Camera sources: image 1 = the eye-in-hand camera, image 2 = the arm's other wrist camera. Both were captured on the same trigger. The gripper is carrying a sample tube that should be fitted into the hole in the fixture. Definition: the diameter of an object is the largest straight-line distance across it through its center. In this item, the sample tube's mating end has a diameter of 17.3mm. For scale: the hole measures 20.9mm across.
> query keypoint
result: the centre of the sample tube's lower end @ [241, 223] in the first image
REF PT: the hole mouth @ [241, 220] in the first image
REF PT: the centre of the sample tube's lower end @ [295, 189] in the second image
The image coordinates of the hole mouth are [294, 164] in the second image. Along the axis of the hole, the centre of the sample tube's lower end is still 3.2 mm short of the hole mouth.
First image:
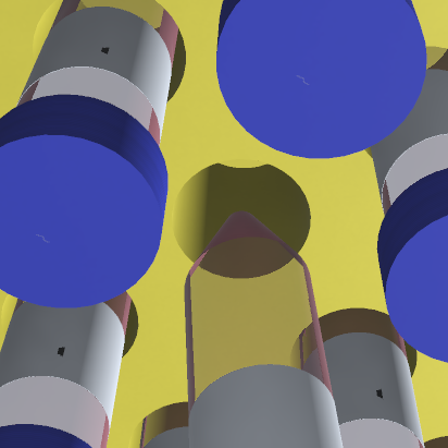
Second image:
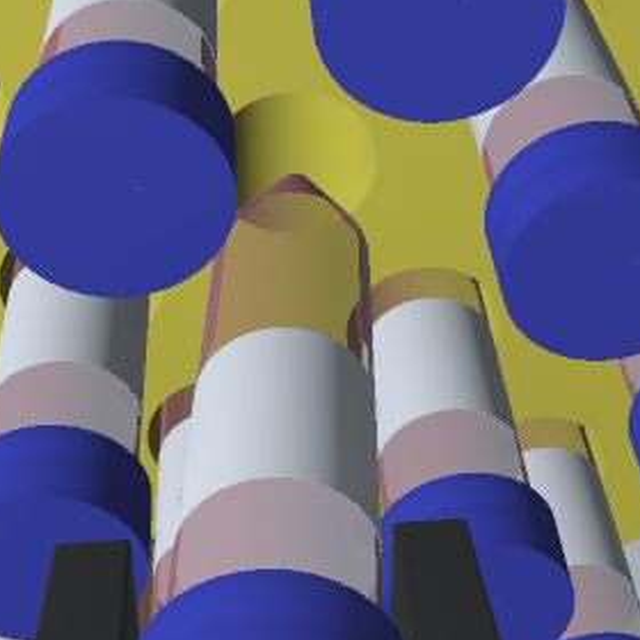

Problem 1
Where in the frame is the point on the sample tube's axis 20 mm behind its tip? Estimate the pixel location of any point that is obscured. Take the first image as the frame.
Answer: [250, 309]
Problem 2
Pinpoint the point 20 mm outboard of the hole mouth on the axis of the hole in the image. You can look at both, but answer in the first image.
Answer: [240, 296]
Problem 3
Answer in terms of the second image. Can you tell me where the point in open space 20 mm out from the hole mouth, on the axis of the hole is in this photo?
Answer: [302, 264]
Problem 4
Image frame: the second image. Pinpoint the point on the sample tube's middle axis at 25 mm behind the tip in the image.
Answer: [289, 308]
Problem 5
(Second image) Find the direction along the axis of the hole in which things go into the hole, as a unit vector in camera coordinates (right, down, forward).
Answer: [-0.09, -0.48, 0.87]
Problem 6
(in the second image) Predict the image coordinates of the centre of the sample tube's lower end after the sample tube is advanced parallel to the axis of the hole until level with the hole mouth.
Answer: [294, 174]
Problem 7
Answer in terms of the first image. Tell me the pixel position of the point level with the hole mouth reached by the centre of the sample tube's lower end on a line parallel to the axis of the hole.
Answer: [241, 212]
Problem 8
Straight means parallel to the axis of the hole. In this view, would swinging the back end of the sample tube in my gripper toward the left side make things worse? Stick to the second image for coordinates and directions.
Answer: Yes
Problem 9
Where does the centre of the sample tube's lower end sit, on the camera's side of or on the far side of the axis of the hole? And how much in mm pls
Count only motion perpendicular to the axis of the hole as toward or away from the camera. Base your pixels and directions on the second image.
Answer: 1.5 mm to the far side
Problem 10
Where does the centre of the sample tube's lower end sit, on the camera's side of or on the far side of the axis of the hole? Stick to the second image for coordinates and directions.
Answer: Far side
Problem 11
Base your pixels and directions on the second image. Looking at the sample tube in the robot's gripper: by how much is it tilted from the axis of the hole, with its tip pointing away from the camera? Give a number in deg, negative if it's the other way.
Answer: 5
